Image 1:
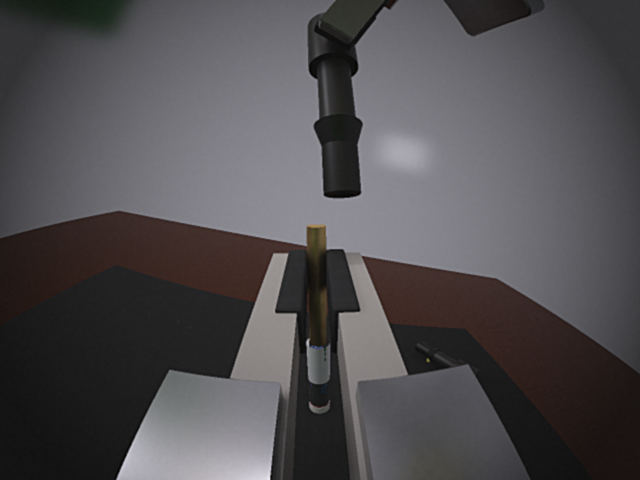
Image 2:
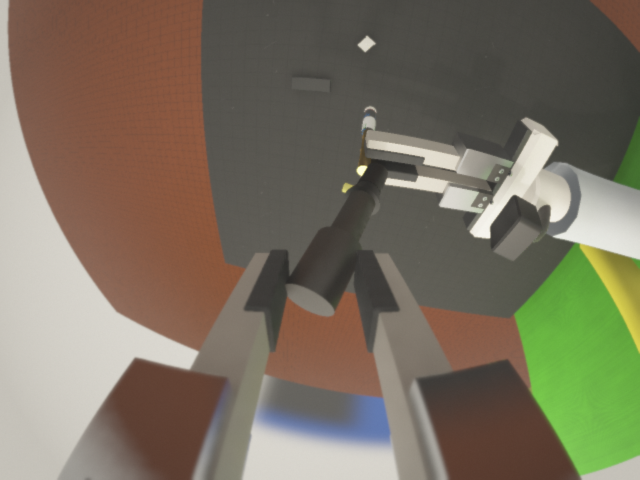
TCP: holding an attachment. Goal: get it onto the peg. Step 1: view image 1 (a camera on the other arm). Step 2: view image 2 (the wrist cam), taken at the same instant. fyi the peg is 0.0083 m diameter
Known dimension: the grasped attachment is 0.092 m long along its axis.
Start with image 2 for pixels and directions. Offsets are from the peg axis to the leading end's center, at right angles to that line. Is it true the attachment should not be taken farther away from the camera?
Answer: No
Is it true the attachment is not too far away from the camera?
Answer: Yes
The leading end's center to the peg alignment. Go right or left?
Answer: Left
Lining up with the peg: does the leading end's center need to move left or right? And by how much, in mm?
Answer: 8.8 mm left
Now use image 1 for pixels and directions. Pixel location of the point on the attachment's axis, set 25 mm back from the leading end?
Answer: (338,135)
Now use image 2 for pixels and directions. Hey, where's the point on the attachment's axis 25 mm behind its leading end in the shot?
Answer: (364,196)
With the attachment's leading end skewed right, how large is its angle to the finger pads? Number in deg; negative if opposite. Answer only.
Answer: 25
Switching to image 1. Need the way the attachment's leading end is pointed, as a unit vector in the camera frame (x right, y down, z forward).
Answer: [0.04, 1.00, -0.03]
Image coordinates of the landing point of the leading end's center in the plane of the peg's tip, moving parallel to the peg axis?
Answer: (342,228)
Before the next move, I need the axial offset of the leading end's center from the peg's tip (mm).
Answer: 13.0
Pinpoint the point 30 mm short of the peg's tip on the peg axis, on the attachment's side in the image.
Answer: (315,153)
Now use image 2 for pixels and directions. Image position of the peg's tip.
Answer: (363,170)
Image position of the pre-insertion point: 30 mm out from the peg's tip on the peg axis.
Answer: (359,199)
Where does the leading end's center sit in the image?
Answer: (377,172)
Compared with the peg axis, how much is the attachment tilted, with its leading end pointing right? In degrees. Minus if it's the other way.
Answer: 14
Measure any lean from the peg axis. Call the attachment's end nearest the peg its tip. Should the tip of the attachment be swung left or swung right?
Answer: It should be swung left.
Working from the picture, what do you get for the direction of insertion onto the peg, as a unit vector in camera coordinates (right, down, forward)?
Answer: [0.20, -0.77, 0.60]
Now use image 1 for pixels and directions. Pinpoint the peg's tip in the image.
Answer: (316,225)
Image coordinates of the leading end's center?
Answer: (342,194)
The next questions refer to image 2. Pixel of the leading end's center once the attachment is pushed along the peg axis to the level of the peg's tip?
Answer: (377,161)
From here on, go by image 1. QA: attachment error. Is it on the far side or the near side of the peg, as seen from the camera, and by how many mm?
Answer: Near side, 7.2 mm
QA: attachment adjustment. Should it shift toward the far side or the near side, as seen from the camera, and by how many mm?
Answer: Far side, 7.2 mm
